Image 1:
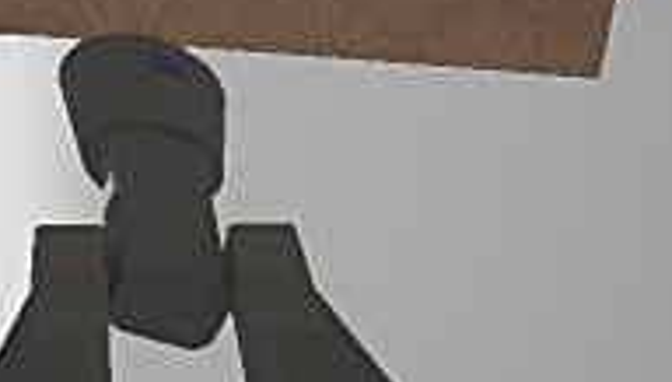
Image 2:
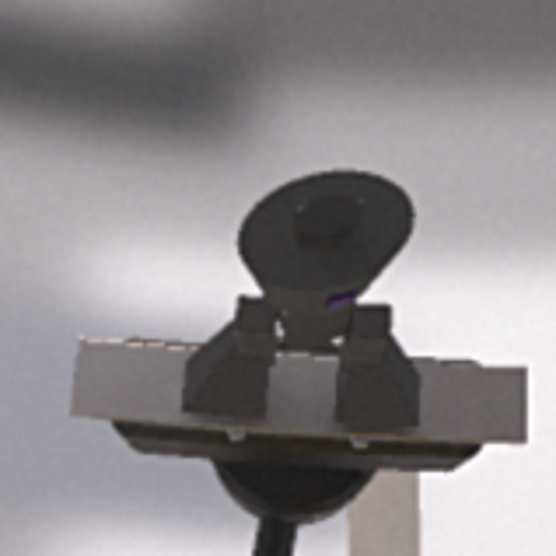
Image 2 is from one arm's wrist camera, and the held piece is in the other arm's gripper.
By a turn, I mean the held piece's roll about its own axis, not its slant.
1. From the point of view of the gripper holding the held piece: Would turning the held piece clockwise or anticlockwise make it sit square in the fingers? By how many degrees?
Anticlockwise, 20.4°
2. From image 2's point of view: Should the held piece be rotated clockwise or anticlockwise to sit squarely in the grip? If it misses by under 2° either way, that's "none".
Clockwise
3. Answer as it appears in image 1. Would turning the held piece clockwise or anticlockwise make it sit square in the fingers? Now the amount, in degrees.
Anticlockwise, 20.4°
